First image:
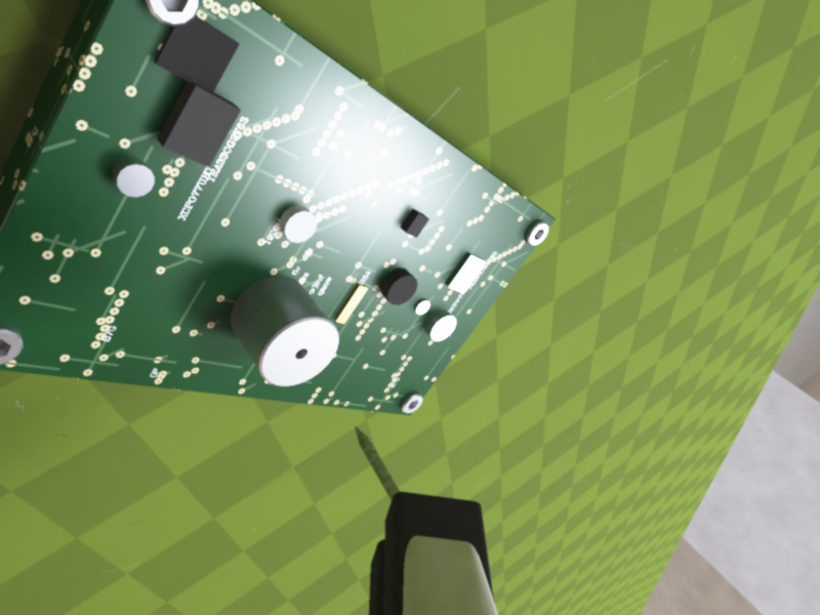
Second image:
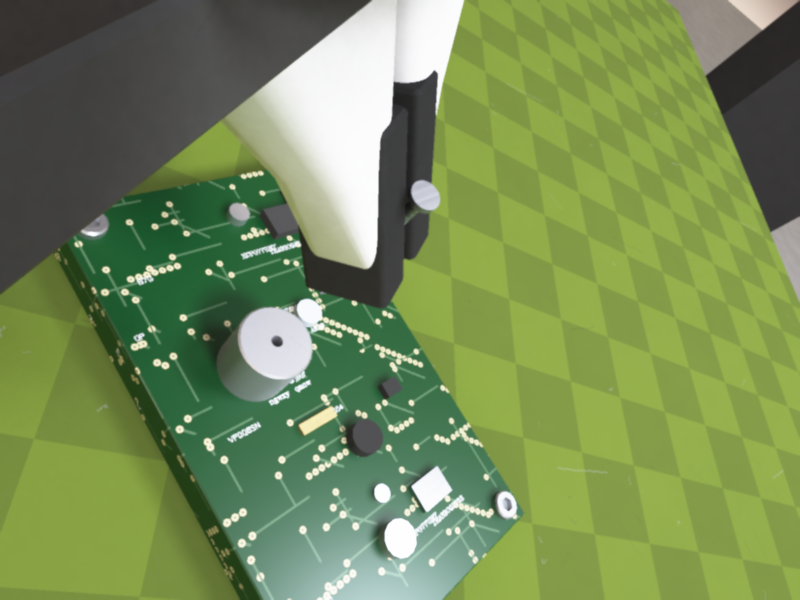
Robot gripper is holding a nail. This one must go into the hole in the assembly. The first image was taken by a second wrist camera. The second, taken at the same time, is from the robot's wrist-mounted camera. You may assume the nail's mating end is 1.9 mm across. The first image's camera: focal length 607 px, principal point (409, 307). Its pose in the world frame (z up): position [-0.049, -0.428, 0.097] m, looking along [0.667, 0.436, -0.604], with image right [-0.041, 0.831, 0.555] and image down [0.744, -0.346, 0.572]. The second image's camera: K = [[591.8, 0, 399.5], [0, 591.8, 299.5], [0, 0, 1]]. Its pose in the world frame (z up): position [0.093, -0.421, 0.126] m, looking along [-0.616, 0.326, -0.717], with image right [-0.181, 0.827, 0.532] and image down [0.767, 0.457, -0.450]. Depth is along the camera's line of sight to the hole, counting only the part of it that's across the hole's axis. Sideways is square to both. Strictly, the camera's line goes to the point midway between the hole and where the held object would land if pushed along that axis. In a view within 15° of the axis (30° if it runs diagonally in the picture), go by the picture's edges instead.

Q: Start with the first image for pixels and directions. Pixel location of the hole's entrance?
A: (301, 353)
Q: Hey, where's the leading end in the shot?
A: (355, 427)
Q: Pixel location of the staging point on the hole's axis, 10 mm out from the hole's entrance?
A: (327, 390)
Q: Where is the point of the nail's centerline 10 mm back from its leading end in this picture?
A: (386, 479)
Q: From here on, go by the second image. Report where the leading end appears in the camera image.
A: (320, 293)
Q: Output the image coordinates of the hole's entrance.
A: (277, 341)
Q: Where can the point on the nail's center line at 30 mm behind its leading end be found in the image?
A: (398, 220)
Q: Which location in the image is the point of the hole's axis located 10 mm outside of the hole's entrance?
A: (297, 319)
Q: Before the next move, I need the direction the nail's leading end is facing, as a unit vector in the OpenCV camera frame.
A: [-0.46, 0.32, 0.83]
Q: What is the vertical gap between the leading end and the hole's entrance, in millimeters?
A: 20 mm
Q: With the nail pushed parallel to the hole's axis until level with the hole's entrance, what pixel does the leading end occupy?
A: (278, 338)
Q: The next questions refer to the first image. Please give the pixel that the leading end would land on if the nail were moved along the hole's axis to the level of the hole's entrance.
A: (301, 351)
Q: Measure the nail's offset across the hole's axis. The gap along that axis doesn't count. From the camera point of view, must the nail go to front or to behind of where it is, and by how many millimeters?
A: To behind, 1 mm
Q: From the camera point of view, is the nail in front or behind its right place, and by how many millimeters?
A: In front, 1 mm
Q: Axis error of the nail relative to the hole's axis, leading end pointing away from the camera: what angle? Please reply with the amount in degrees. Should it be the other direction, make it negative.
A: -9
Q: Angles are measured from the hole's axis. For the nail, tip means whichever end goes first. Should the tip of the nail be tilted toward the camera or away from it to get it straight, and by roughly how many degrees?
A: Away from the camera, 9°
